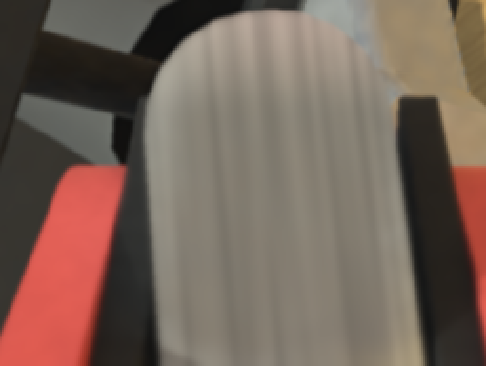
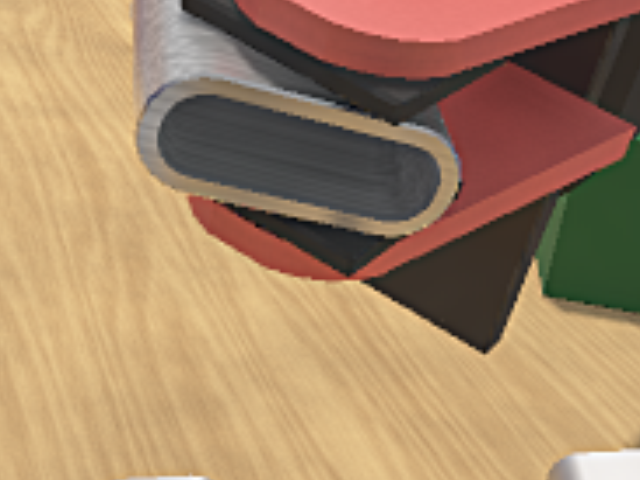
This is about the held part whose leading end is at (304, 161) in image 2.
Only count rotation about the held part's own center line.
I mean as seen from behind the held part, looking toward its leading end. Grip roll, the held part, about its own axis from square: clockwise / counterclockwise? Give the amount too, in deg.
Counterclockwise, 6°
